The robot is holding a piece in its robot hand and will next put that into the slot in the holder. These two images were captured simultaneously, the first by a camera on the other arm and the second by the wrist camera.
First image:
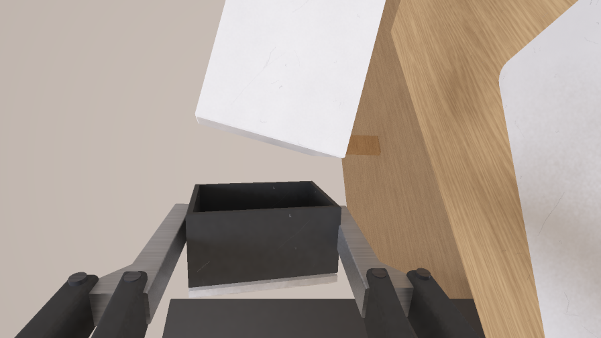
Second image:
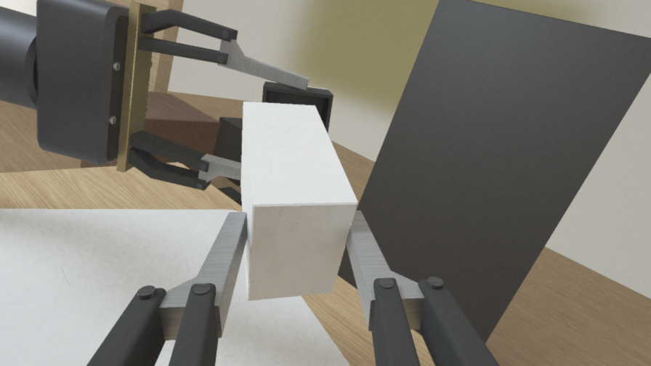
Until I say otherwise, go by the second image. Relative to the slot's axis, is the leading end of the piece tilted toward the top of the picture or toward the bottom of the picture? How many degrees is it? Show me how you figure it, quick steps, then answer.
Leading end at [275, 146]
50 mm back along its center line: [287, 200]
If it were straight, that would be at [274, 175]
The difference has a component of 27.5 px toward the bottom of the picture
At about 1.92 px/mm, that's 27.5 / 1.92 = 14.3 mm
Its back end leans asin(14.3 / 50) = 17° that way, so its leading end points toward the top of the picture
Answer: up, 17°
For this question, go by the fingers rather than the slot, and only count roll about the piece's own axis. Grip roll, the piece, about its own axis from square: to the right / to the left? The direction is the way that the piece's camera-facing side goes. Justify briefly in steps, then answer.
Across its leading end, its midline runs from [243, 146] to [307, 147]
Square in the fingers, that would run from [243, 149] to [307, 144]
So it's rolled about 7° to the right
Answer: right
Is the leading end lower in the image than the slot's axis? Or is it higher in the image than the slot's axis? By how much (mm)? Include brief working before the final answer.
Leading end at [275, 146], slot at [293, 137]
Gap along the axis ≈ 27.2 mm
Pushed straight in, it lands at [276, 135]
Its miss has a component of 2.3 px toward the top of the picture
Scale that way ≈ 1.45 px/mm
Offset = 2.3 / 1.45 = 1.6 mm
Answer: higher, 1.6 mm
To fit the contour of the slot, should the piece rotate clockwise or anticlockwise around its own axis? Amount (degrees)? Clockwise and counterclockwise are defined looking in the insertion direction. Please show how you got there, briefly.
Across its leading end, its midline runs from [243, 146] to [307, 147]
Matched to the slot, that would run from [243, 145] to [307, 148]
So it's rolled about 1° anticlockwise
Answer: clockwise, 1°
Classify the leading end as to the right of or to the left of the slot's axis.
left
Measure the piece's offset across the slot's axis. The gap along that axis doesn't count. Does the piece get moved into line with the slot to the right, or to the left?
right
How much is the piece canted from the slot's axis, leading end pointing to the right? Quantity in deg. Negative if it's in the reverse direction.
-6
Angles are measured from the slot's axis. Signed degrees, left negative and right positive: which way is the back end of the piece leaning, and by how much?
+6°
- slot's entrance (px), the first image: [261, 194]
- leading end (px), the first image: [265, 139]
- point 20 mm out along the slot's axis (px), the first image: [261, 152]
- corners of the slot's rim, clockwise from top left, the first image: [199, 185], [309, 181], [334, 205], [192, 212]
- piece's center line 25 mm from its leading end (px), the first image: [280, 82]
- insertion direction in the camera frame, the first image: [-0.03, 0.98, 0.20]
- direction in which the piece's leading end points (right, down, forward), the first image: [-0.25, 0.97, -0.02]
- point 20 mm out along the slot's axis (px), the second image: [294, 145]
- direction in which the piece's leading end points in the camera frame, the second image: [-0.22, -0.60, 0.77]
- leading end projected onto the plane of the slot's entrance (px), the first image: [264, 201]
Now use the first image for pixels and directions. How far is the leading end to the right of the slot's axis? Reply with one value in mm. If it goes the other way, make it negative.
1.5
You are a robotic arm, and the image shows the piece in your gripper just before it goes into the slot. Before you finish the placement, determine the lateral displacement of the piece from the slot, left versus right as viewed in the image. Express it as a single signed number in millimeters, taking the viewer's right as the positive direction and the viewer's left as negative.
+1.5 mm
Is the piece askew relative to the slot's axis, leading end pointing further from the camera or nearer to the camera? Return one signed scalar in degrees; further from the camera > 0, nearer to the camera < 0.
-11
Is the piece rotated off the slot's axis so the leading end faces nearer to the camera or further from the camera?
nearer
